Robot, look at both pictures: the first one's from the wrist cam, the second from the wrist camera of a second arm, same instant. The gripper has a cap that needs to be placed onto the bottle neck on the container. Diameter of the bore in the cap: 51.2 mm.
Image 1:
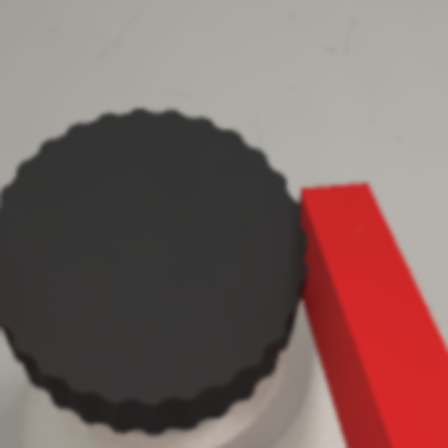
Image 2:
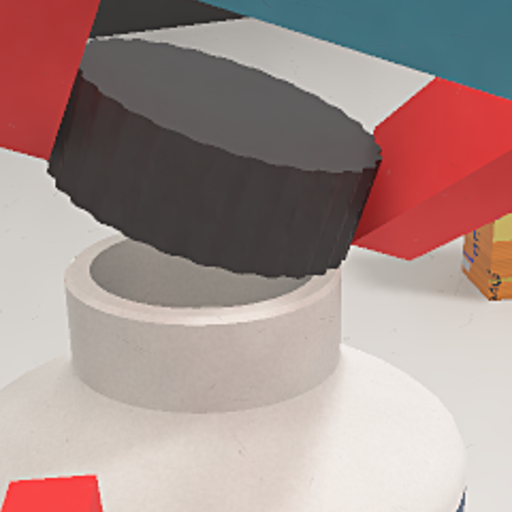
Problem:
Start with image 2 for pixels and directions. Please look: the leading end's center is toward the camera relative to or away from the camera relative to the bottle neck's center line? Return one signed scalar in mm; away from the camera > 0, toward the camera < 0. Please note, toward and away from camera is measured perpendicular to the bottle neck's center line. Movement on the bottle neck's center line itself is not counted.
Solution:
5.0
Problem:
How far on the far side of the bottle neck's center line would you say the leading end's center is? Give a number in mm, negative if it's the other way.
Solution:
5.0
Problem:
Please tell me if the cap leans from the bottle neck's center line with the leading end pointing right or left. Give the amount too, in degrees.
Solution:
18 degrees left
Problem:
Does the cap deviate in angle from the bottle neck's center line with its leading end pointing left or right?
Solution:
left
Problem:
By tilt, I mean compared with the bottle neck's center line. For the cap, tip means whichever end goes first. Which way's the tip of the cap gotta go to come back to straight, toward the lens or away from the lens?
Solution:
Toward
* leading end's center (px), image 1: (148, 289)
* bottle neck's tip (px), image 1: (167, 332)
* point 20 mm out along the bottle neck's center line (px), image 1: (130, 292)
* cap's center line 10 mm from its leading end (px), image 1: (147, 268)
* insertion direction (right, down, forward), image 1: [0.34, 0.44, 0.83]
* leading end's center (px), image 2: (200, 203)
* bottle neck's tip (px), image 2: (203, 264)
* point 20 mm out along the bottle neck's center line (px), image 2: (199, 155)
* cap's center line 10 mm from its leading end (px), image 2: (216, 152)
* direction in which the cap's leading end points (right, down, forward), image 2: [-0.32, 0.81, 0.49]
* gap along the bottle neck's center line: 9.7 mm
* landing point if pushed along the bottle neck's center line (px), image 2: (202, 255)
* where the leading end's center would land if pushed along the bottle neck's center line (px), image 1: (165, 308)
